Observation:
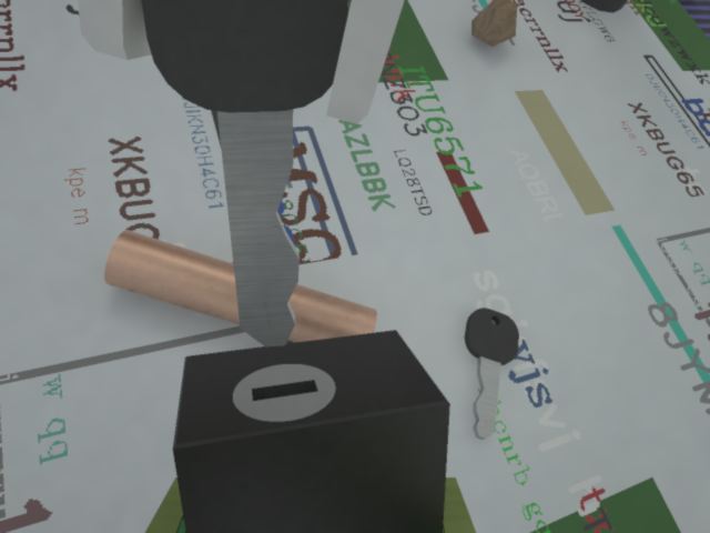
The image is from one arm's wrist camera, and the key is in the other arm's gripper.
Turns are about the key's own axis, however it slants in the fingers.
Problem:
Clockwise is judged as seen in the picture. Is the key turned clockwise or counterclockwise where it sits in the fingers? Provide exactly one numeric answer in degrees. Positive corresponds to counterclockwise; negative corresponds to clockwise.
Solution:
9
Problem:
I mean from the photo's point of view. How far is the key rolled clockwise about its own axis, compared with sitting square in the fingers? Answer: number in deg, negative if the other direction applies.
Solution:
-9
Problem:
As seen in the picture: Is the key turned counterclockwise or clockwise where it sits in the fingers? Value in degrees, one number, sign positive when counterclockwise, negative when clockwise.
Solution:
9
